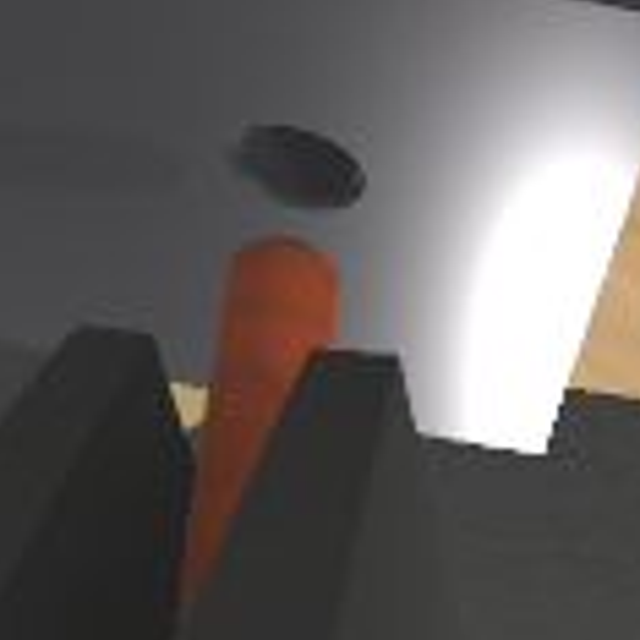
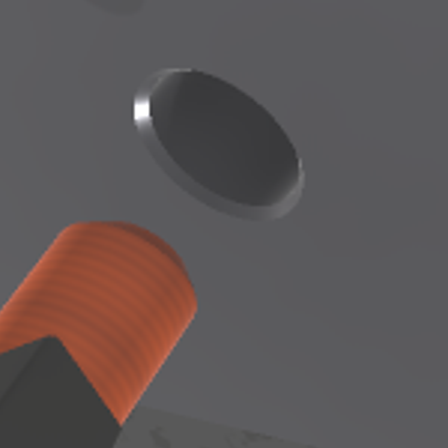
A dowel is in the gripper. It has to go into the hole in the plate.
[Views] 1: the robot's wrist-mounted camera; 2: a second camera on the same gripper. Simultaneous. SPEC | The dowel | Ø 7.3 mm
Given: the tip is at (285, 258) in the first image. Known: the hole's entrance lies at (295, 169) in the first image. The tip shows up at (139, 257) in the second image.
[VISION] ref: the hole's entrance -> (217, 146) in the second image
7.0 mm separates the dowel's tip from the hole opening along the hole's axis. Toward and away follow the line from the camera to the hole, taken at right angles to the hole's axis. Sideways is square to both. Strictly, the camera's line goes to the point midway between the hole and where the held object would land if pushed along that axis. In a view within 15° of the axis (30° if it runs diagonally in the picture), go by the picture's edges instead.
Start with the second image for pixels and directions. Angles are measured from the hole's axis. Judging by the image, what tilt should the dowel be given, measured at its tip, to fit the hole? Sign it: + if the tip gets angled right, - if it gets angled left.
5°
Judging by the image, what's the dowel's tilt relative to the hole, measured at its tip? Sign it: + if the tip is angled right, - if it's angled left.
-5°
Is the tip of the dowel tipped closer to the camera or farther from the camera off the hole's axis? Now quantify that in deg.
2 deg closer
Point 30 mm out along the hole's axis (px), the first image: (200, 594)
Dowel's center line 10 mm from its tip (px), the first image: (267, 396)
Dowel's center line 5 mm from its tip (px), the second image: (78, 343)
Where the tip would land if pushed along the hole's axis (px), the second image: (225, 159)
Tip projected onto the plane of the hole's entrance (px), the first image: (307, 170)
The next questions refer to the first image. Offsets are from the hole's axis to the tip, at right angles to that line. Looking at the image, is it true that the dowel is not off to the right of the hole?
No
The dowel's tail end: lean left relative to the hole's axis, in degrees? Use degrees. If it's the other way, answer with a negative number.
-4
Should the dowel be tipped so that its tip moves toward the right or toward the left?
Its tip should move toward the right.
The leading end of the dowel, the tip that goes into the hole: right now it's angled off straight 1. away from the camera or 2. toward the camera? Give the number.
1
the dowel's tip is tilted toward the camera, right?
no
